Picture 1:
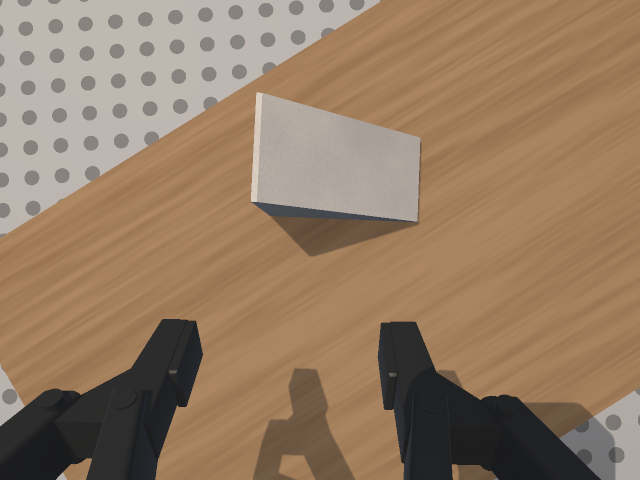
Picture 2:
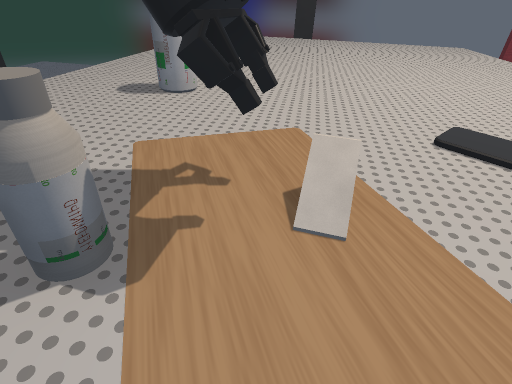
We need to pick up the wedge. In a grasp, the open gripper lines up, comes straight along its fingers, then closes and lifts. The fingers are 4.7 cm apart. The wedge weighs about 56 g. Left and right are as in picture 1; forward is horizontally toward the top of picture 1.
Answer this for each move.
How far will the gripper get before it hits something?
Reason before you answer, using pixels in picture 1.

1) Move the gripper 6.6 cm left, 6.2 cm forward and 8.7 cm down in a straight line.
Path of the gripper's tip: (289, 338) to (163, 170)
Height above the table: 7.7 cm to -1.0 cm
After 7.0 cm, a finger hits the wedge at (286, 208).
Answer: About 7.0 cm
